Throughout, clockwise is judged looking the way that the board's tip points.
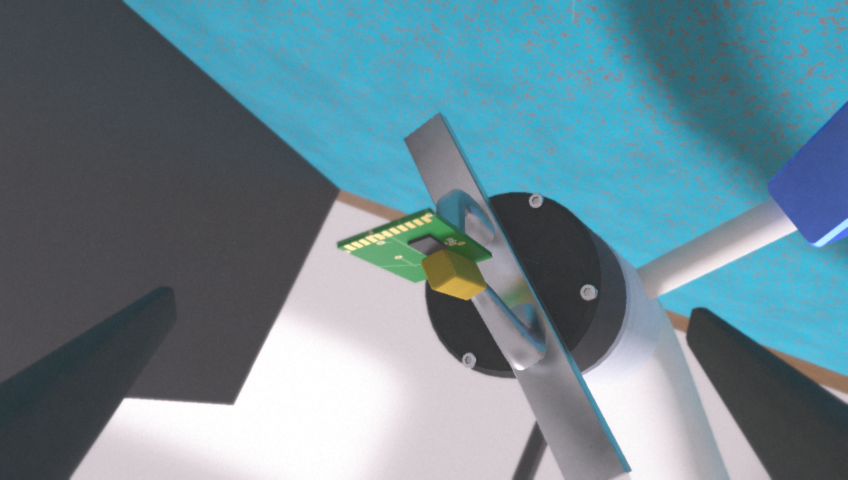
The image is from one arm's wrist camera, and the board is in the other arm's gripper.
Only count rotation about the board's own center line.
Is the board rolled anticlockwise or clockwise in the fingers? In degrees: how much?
anticlockwise, 12.7 deg
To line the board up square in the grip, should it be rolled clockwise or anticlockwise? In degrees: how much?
clockwise, 12.7 deg
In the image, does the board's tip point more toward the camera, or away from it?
toward
